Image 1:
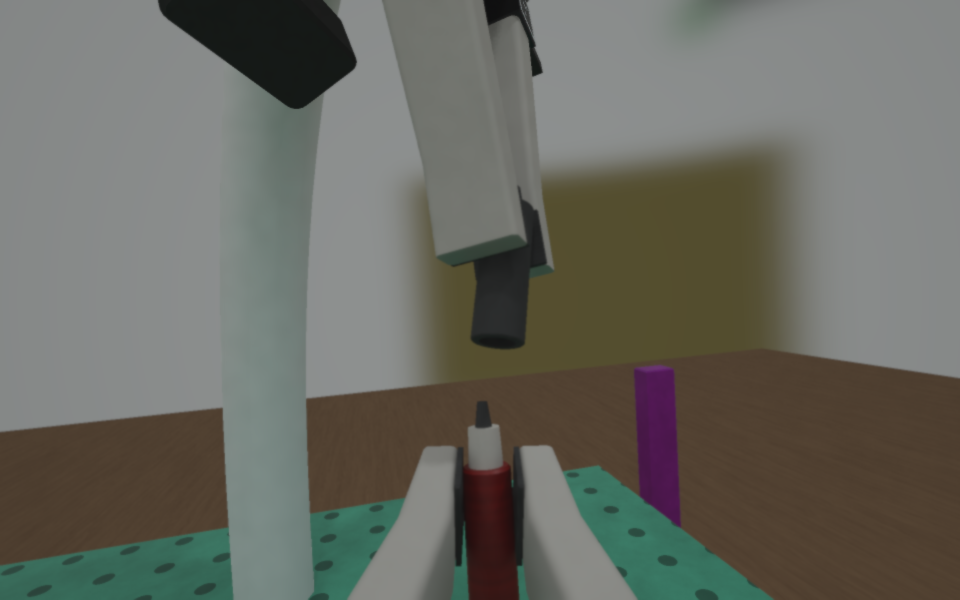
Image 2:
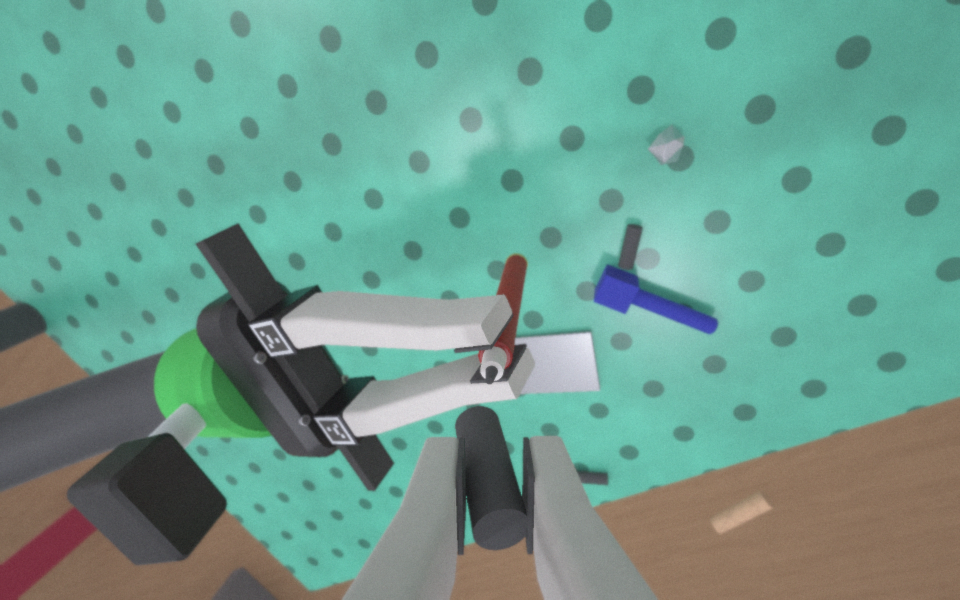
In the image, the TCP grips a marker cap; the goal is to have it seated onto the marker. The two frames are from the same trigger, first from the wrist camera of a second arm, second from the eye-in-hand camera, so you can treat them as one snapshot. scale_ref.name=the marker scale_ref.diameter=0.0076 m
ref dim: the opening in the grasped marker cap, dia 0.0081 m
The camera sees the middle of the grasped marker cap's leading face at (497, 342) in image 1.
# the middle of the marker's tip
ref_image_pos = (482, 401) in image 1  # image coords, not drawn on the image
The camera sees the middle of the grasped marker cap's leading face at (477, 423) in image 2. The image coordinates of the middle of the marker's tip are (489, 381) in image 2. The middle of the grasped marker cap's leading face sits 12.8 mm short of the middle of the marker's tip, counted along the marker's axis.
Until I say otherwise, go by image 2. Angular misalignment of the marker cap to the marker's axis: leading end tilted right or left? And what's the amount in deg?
17 degrees left
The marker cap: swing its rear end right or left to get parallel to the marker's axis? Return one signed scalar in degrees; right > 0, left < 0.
-17
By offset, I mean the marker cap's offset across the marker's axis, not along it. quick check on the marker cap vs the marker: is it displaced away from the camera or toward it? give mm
away from the camera, 5.4 mm
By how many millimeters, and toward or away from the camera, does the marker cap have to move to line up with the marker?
5.4 mm toward the camera.
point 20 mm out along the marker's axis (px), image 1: (476, 311)
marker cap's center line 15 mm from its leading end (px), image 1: (503, 278)
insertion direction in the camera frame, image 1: [0.06, 0.99, -0.09]
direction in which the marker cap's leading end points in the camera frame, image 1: [-0.09, 0.93, -0.35]
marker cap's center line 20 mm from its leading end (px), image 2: (490, 480)
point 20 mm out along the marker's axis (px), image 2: (479, 424)
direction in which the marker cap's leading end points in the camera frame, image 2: [-0.17, -0.42, 0.89]
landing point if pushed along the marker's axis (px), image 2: (483, 396)
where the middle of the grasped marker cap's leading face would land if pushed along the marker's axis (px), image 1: (501, 402)
